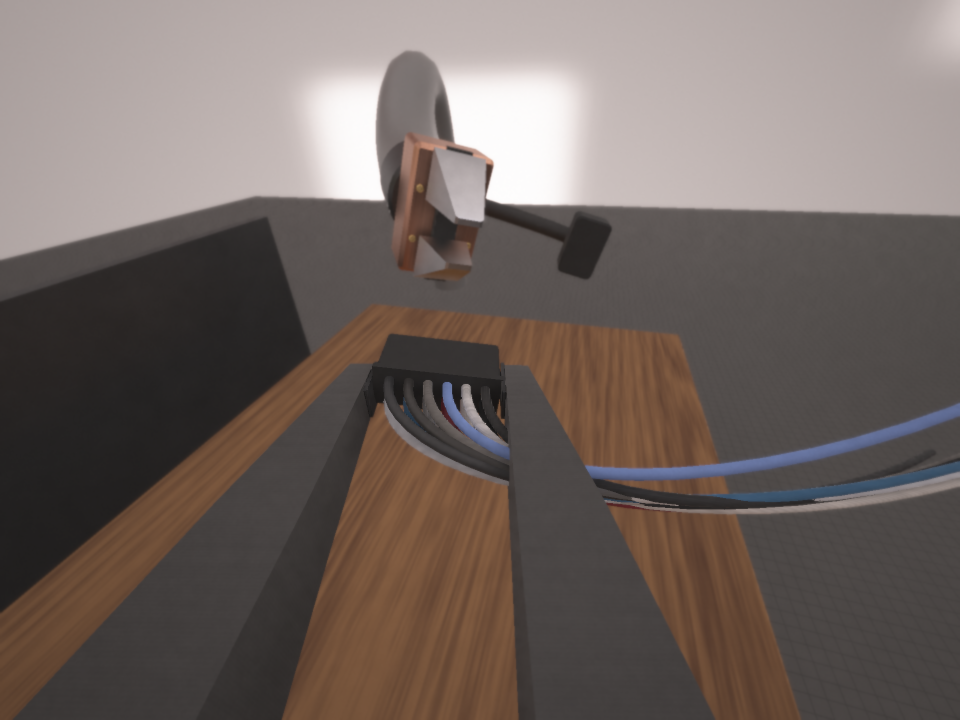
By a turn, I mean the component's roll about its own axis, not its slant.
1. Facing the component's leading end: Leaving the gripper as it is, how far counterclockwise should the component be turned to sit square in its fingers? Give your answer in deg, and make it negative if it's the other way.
-6.9
